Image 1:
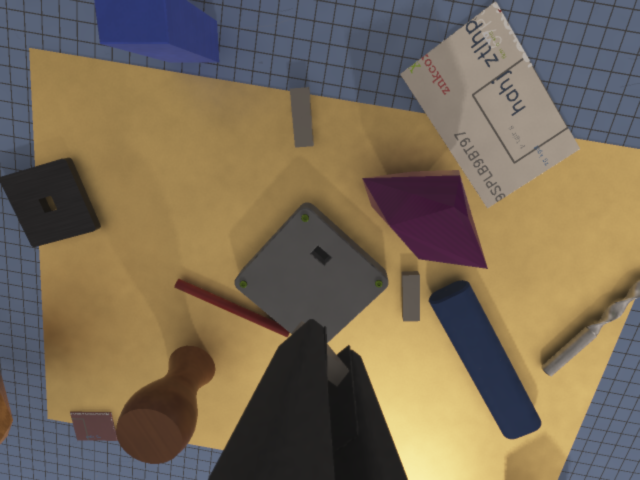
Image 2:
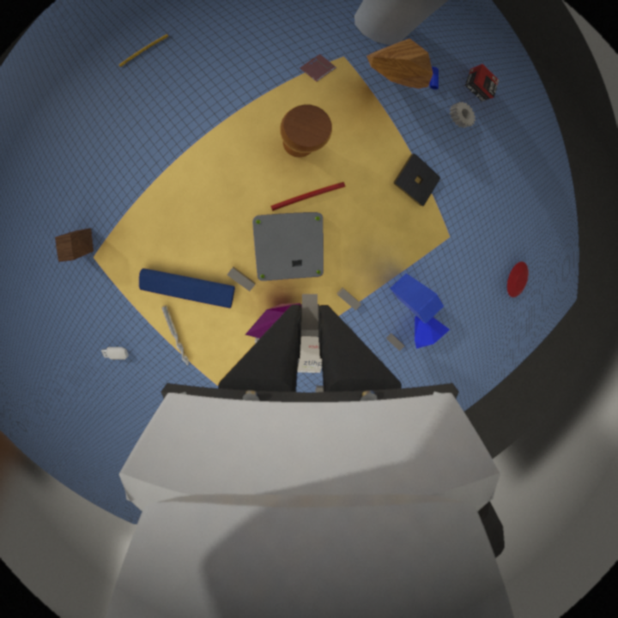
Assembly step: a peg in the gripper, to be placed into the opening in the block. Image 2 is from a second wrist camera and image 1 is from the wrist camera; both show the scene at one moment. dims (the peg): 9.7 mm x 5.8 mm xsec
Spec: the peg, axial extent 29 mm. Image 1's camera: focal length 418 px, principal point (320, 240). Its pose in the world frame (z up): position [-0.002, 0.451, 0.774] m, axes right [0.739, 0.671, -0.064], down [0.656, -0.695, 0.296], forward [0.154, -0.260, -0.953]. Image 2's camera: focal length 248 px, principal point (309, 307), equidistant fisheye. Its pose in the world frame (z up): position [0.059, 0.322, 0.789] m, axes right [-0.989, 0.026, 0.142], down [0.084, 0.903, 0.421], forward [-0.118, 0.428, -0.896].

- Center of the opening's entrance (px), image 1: (321, 255)
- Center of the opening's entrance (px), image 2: (297, 263)
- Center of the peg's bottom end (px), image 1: (306, 334)
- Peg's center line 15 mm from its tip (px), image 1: (317, 350)
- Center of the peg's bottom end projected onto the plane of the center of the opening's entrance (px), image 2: (297, 263)
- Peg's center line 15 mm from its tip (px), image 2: (309, 314)
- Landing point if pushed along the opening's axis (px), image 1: (321, 255)
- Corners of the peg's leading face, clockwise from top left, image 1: (301, 320), (321, 336), (311, 348), (291, 333)

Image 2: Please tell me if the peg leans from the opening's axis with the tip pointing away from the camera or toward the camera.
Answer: Toward
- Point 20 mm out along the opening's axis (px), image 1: (318, 268)
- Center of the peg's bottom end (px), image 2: (309, 297)
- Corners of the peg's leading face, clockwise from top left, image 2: (302, 294), (317, 294), (317, 300), (302, 300)
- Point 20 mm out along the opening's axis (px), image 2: (299, 269)

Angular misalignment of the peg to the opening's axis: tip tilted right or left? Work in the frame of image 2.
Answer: Right

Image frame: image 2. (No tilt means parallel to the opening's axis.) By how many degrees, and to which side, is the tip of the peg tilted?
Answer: 14° to the right
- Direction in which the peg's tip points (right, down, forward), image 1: [-0.28, -0.13, 0.95]
